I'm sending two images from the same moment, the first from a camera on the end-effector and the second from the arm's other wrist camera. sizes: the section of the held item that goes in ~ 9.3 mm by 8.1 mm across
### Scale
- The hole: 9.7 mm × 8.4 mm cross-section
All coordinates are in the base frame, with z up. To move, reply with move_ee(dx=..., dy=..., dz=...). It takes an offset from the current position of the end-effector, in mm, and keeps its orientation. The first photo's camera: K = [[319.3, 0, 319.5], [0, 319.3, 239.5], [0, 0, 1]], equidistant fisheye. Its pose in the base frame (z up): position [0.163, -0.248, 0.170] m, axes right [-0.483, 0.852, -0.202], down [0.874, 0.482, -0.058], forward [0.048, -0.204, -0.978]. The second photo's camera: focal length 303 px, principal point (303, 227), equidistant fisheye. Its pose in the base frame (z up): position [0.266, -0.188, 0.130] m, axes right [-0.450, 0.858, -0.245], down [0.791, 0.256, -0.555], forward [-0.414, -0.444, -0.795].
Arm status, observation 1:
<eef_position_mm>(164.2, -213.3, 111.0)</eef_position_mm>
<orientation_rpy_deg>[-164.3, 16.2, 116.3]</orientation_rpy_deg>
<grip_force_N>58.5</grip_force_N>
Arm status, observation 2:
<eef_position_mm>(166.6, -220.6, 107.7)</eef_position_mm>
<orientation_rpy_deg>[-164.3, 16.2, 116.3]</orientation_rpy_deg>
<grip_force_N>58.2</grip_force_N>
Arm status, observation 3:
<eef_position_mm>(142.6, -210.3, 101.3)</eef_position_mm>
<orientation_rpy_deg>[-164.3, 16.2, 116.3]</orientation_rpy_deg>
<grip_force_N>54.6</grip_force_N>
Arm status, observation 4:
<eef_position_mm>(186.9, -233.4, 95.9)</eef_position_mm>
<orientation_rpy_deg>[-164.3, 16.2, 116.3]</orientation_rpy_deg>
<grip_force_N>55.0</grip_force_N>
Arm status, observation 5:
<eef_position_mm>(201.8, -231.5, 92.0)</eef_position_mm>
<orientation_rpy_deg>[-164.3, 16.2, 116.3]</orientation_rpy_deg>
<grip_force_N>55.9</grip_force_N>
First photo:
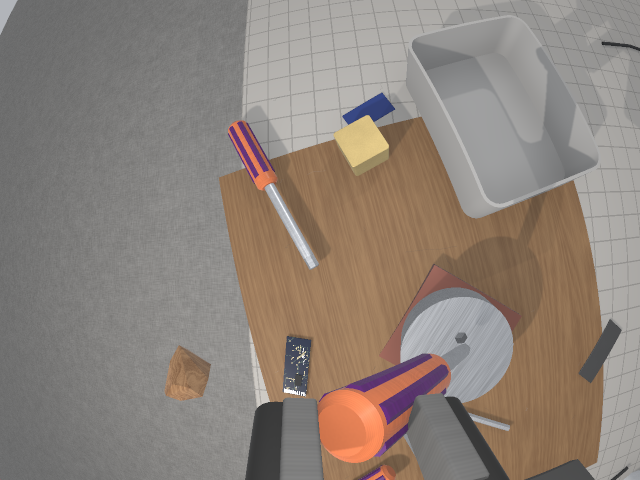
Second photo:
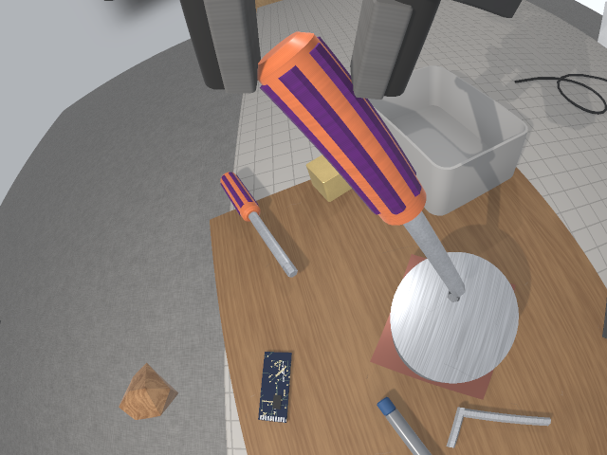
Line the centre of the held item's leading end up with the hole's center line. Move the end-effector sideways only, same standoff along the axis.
move_ee(dx=-2.1, dy=-0.1, dz=0.2)
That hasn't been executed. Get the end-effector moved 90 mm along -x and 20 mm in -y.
move_ee(dx=-90.0, dy=-20.0, dz=0.0)
